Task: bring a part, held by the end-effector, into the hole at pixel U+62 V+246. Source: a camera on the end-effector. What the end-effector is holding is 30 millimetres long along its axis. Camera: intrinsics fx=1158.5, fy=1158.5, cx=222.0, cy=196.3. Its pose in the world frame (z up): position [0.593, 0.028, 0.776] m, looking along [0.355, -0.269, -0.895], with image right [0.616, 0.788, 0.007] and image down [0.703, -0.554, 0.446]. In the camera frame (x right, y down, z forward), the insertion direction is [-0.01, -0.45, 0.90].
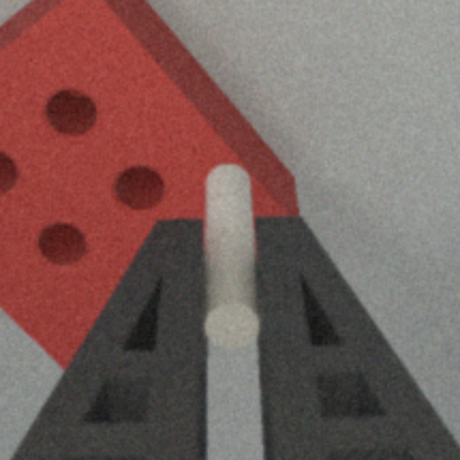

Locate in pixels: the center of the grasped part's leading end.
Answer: (228, 183)
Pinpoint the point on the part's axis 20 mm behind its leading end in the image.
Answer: (230, 271)
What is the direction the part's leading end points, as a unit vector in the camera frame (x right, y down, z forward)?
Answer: [-0.01, -0.45, 0.90]
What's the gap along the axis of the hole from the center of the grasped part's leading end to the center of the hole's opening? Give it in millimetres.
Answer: 2.9 mm
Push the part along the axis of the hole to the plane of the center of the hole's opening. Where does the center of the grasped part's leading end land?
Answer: (228, 173)
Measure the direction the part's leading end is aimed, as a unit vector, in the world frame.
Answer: [0.00, 0.00, -1.00]
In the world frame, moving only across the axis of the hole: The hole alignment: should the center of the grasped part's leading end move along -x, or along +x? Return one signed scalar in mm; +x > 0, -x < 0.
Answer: -4.7
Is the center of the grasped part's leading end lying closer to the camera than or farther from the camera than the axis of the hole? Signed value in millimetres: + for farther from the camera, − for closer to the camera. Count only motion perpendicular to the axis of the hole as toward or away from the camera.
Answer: -12.4
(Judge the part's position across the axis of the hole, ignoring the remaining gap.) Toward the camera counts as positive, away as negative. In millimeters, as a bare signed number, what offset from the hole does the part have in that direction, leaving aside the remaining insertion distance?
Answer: 12.4
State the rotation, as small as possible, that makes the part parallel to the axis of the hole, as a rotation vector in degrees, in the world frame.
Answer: [0, 0, 0]
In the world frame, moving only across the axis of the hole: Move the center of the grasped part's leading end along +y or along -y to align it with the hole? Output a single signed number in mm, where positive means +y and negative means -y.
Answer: -21.8
